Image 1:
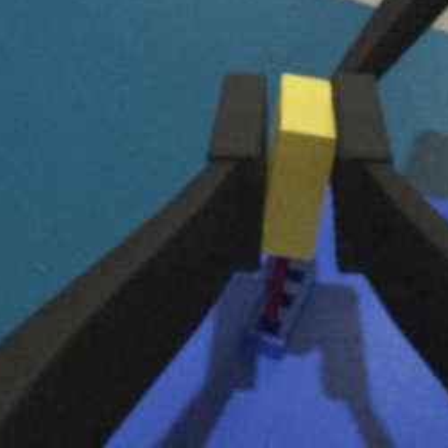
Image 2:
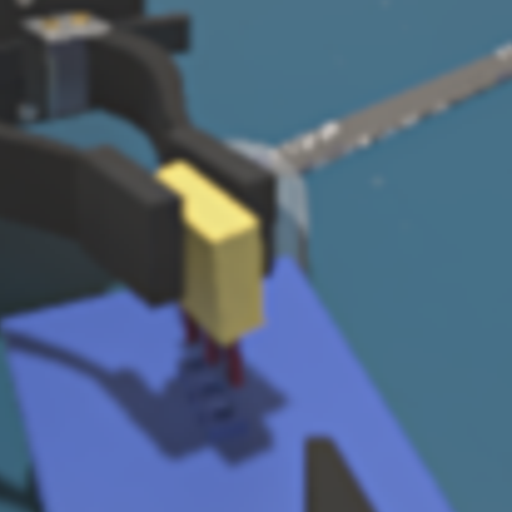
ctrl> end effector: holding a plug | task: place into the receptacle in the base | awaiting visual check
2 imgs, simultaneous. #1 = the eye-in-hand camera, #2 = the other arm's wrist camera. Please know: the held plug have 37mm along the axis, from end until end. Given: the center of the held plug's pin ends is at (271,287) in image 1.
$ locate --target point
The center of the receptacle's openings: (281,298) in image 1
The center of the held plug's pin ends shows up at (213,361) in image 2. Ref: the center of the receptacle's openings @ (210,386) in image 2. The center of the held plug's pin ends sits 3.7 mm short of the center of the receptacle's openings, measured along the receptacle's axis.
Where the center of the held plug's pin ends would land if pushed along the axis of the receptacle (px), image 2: (215,376)
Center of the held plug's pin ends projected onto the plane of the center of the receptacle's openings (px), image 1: (269,304)
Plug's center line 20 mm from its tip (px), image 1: (290,191)
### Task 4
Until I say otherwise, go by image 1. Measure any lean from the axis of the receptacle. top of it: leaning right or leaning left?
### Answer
right
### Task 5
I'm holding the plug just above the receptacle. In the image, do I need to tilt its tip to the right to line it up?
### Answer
Yes
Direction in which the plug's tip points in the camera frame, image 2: [0.04, 0.73, 0.68]
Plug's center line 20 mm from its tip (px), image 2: (204,278)
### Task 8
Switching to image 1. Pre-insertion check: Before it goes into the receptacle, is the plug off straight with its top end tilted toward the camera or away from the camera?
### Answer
Its top end is tilted 2° away from the camera.
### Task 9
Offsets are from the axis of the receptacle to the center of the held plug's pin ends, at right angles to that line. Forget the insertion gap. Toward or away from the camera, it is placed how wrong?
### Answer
Too much toward the camera
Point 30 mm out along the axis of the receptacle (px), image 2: (198,256)
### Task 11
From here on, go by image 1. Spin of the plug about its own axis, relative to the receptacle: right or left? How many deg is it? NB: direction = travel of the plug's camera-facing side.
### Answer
16° right
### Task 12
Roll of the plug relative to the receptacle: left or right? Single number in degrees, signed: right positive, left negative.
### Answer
16
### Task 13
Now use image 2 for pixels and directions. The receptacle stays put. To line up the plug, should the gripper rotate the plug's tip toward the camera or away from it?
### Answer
Rotate the tip 2° toward the camera.
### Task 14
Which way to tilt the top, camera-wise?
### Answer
Away from the camera.
